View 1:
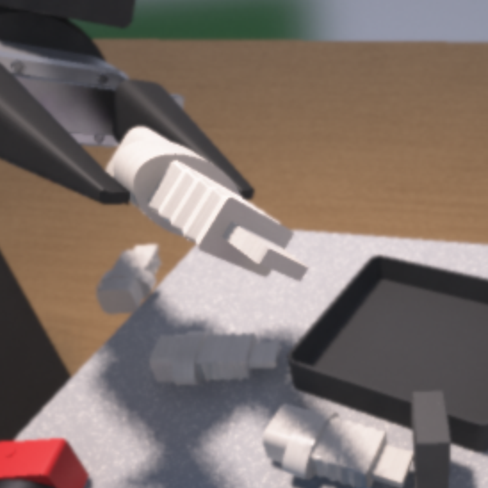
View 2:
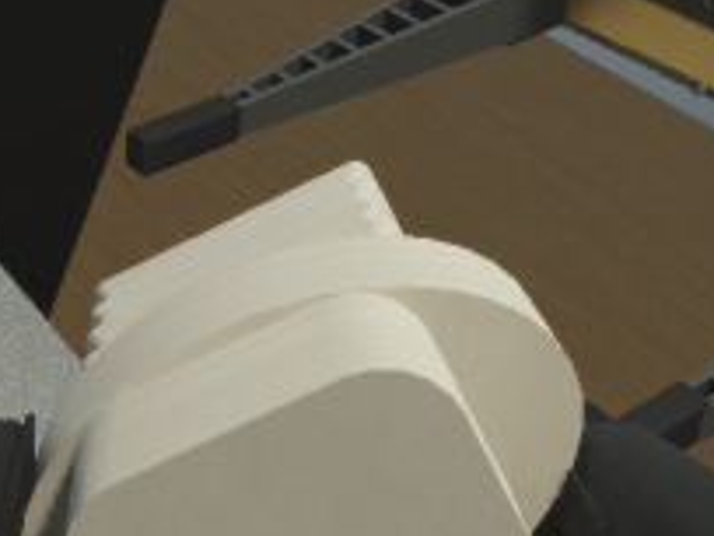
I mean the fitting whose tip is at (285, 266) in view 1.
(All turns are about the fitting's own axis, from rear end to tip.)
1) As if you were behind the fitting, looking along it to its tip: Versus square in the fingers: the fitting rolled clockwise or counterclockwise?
Counterclockwise
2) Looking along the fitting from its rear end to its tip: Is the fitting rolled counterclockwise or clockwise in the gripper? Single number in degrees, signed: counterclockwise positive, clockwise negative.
+27
